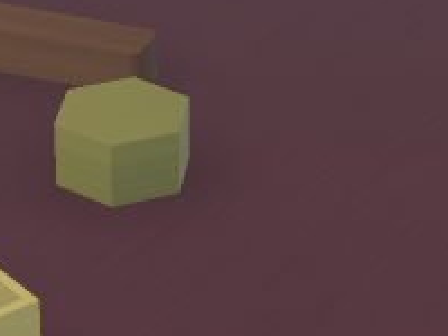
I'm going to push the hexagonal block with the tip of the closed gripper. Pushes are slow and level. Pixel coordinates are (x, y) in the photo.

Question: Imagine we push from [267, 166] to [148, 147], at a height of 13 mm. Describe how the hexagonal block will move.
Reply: It slides along with almost no turn.
